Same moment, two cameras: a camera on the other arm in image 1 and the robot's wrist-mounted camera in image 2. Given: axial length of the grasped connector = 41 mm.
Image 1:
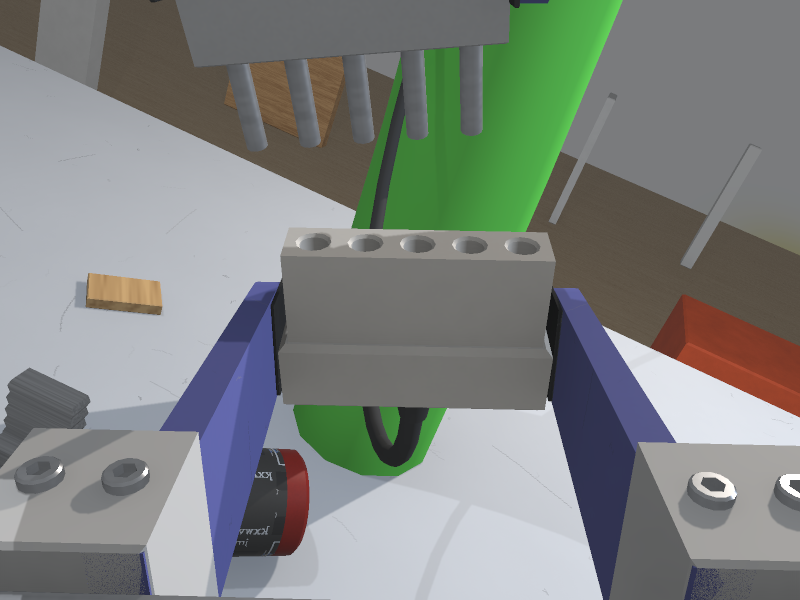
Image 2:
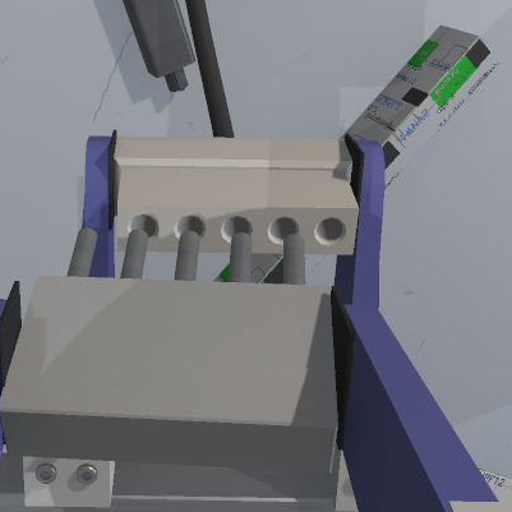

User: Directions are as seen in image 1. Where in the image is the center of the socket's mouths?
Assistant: (417, 243)
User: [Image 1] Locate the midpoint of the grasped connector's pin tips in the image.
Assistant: (363, 137)
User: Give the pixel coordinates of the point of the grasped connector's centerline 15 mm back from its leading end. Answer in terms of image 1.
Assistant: (351, 41)
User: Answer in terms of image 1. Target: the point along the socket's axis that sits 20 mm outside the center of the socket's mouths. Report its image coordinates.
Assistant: (421, 117)
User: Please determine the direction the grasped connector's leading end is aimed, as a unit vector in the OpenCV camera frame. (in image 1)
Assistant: [0.07, 0.71, 0.70]
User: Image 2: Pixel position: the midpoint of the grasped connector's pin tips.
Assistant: (189, 238)
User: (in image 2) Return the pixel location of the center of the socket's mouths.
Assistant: (236, 230)
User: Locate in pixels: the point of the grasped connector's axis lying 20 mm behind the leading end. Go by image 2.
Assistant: (179, 326)
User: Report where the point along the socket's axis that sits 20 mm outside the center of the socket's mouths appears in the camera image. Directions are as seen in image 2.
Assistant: (243, 288)
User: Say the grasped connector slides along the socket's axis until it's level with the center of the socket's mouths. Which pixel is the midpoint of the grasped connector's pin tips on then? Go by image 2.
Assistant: (188, 199)
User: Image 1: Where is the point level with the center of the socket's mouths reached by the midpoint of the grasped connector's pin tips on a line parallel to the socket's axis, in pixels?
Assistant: (365, 225)
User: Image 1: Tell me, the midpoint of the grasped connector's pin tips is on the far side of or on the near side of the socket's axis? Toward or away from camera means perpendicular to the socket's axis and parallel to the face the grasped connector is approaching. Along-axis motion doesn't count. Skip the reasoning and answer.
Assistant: Far side
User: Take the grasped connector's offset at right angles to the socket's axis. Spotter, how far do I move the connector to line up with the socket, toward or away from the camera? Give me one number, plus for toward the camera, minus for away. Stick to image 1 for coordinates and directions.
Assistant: +6 mm
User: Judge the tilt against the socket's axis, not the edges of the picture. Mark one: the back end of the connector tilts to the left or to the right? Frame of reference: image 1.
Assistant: left
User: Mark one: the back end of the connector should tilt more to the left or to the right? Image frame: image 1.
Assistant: right
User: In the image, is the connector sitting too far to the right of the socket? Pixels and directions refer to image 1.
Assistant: No
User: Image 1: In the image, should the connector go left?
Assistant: No
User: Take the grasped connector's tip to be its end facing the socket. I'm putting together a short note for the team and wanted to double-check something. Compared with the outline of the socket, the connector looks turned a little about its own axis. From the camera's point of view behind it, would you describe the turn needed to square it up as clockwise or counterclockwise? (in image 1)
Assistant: Clockwise
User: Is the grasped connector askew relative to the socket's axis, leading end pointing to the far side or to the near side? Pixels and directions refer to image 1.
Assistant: Far side
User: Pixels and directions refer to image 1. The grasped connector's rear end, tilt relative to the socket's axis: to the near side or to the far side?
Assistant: Near side
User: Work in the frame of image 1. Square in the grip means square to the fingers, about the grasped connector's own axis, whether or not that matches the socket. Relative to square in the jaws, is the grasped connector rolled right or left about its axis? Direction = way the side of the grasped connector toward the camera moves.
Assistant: Right
